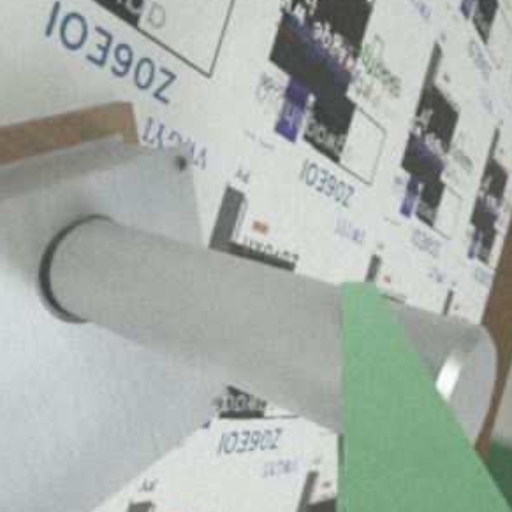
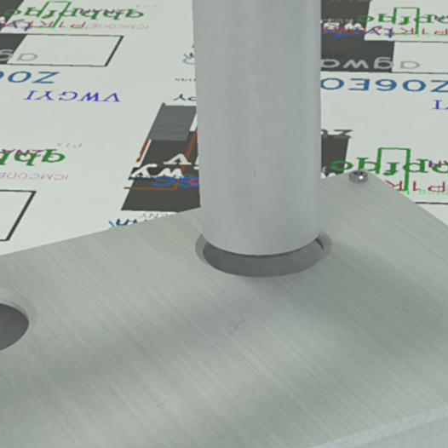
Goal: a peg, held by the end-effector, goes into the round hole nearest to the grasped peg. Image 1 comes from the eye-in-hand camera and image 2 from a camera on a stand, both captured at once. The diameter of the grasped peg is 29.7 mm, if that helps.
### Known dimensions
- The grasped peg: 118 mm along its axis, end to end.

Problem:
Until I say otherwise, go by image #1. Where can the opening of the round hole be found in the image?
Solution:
(88, 269)
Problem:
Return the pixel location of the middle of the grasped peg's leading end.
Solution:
(93, 267)
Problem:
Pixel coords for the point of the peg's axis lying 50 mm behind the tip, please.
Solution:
(211, 310)
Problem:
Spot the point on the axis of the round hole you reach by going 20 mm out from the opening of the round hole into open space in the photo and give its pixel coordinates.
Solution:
(130, 285)
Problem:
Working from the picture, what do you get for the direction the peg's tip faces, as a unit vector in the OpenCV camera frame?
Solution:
[-0.80, -0.22, 0.56]
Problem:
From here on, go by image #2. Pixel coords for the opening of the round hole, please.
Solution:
(263, 245)
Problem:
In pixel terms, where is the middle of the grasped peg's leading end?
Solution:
(261, 234)
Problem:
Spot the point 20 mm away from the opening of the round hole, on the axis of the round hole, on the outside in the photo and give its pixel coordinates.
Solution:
(261, 171)
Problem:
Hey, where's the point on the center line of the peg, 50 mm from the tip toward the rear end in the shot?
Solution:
(257, 43)
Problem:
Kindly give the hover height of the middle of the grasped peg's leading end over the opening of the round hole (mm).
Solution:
2 mm
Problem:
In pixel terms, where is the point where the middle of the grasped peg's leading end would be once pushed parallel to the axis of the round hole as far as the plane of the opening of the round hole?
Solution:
(261, 242)
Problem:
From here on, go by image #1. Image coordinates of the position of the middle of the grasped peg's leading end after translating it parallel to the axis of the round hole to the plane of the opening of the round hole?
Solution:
(88, 265)
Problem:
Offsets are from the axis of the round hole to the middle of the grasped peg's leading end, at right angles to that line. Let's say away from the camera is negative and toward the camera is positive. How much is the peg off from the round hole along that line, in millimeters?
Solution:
+1 mm
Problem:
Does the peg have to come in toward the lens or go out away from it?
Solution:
out
